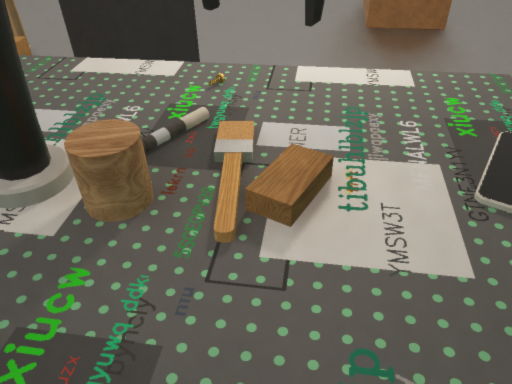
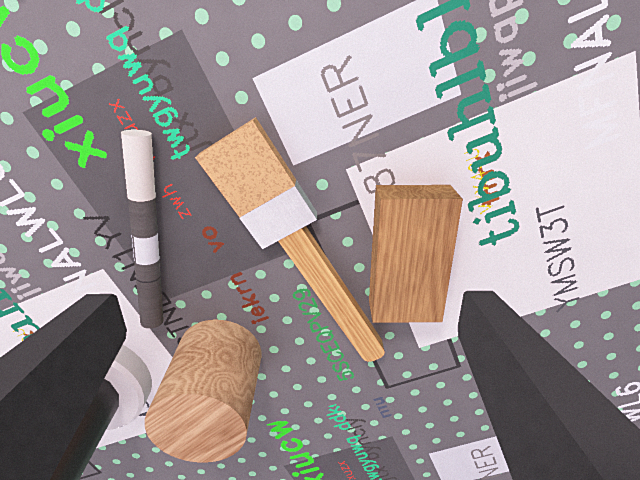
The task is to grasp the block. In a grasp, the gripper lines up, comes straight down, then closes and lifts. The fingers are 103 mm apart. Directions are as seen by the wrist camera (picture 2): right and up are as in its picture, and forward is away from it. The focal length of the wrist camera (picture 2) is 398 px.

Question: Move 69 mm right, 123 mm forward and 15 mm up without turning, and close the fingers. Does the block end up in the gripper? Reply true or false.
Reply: false
